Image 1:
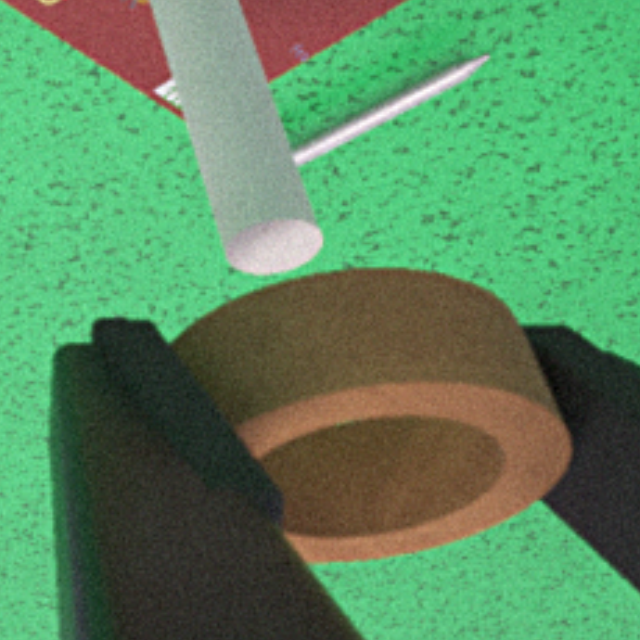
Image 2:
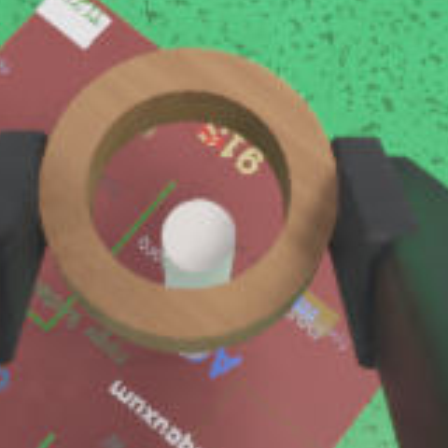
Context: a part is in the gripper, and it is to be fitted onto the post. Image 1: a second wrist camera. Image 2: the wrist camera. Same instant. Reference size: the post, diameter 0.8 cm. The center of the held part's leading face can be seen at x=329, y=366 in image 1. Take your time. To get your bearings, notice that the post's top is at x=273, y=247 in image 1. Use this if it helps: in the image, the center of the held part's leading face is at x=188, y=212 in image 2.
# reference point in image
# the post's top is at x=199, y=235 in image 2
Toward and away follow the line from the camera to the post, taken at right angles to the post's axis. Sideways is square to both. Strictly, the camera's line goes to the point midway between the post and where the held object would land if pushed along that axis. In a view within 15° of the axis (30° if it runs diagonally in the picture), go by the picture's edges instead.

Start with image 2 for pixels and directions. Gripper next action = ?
It's lined up and straight, so slide it straight on.

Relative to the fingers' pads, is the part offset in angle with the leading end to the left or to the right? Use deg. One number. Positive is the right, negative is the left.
0
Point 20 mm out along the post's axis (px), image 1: x=345, y=467
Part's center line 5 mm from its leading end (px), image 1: x=349, y=423
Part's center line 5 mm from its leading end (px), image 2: x=188, y=199
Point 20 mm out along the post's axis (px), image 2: x=201, y=186
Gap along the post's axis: 11.6 mm
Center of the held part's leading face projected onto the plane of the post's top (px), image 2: x=188, y=239
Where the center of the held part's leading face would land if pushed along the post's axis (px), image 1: x=289, y=244
